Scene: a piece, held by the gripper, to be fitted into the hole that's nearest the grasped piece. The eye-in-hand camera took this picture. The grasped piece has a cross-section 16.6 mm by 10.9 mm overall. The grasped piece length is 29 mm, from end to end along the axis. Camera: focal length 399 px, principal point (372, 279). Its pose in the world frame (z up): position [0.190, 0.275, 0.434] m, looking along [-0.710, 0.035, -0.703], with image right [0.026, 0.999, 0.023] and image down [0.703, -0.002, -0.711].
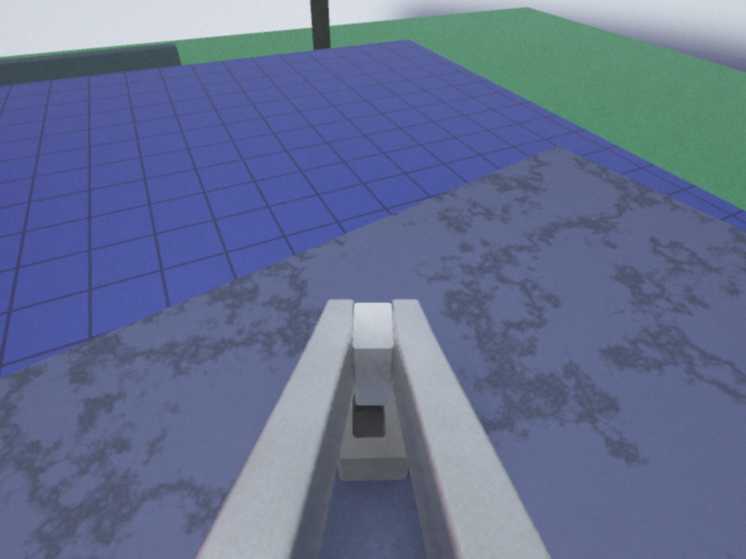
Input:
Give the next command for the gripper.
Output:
Move the piece 1 mm left and 2 mm away from the camera. Then push it straight in.

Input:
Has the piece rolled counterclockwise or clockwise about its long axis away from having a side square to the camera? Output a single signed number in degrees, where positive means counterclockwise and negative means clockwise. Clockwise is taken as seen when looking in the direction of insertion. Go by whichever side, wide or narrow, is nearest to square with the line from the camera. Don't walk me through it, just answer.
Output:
0.0

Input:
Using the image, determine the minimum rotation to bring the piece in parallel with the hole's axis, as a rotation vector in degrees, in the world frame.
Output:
[-1, 2, 0]

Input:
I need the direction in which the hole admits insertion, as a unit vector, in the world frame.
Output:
[0.00, 0.00, -1.00]

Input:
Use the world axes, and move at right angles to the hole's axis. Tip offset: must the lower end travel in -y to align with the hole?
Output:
Yes

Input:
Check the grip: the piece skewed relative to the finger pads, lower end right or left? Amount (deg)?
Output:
0.0°

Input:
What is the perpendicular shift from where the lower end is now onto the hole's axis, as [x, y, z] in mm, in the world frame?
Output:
[-1.8, -0.9, 0.0]
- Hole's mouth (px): (368, 414)
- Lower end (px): (372, 382)
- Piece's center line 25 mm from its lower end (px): (372, 333)
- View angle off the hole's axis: 26.6°
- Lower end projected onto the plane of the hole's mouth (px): (371, 418)
